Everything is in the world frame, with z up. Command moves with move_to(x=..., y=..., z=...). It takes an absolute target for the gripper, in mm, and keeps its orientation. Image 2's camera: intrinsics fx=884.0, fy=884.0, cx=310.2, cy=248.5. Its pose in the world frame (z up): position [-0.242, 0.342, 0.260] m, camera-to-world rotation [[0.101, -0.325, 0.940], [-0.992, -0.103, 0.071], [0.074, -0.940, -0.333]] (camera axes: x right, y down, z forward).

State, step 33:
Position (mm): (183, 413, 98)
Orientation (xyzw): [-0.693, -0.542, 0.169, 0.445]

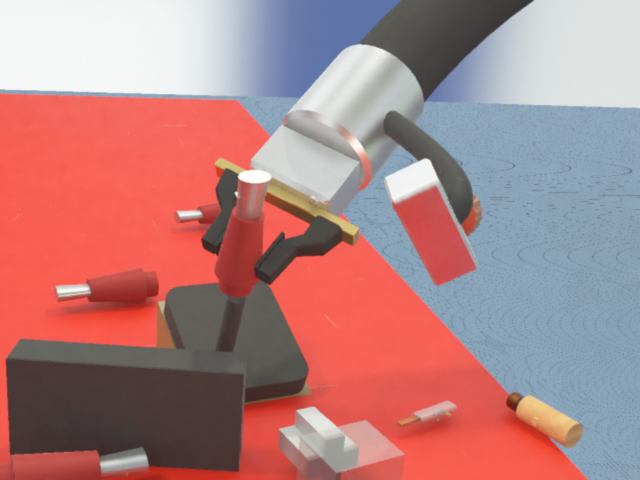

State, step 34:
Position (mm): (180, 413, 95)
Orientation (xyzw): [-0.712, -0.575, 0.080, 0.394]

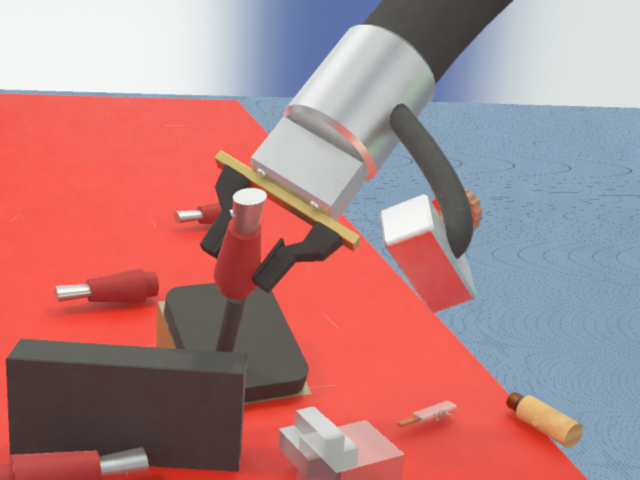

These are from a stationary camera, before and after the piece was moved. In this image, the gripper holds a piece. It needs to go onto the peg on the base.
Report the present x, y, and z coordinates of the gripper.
(180, 413, 95)
